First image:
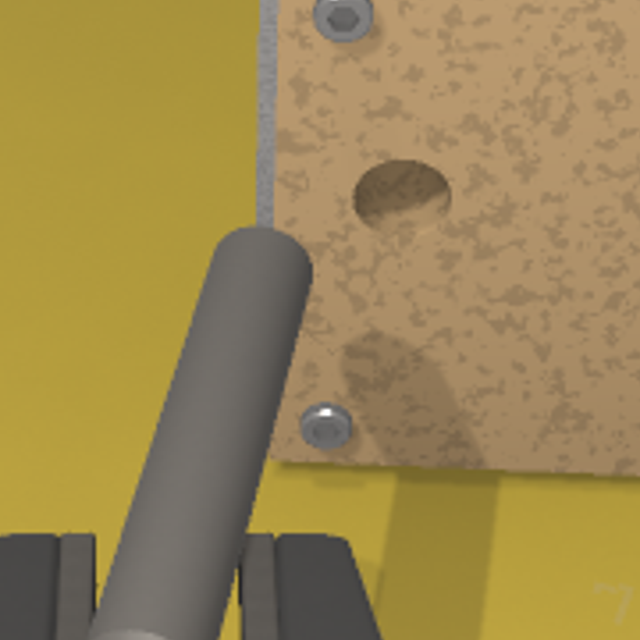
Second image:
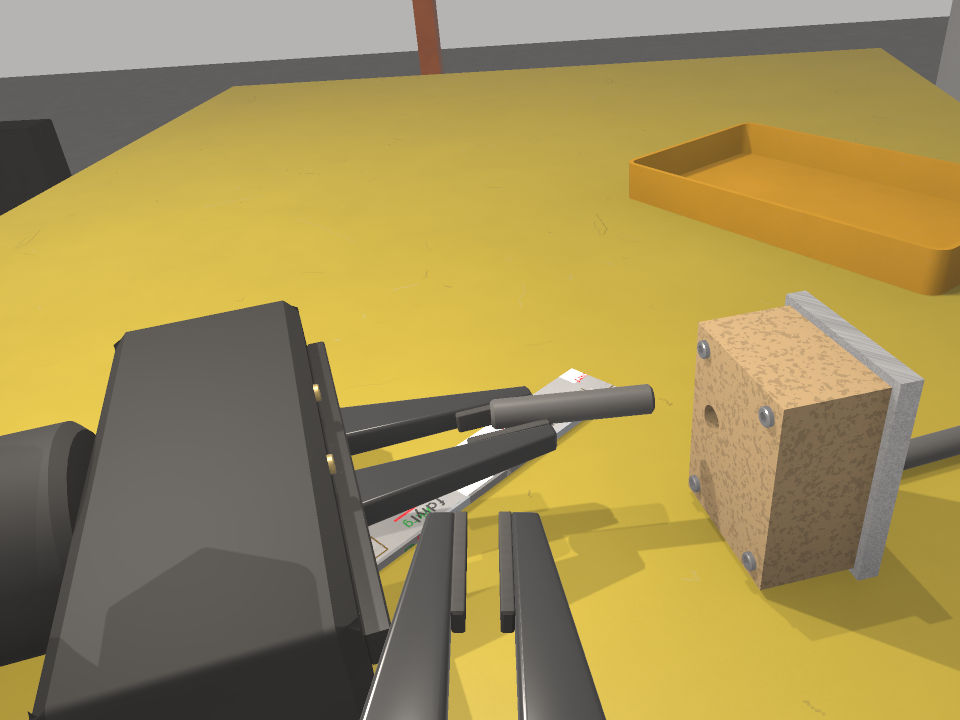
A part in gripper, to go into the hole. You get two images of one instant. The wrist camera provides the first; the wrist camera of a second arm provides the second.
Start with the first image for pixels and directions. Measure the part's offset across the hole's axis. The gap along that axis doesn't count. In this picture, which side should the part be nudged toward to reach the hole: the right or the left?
It should be nudged toward the right.
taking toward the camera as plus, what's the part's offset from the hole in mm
+3 mm
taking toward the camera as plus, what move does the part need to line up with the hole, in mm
-3 mm
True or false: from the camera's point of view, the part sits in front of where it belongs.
True
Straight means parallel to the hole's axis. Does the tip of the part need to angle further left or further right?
Further left
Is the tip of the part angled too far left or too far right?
Too far right
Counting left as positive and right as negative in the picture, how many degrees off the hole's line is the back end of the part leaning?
8°
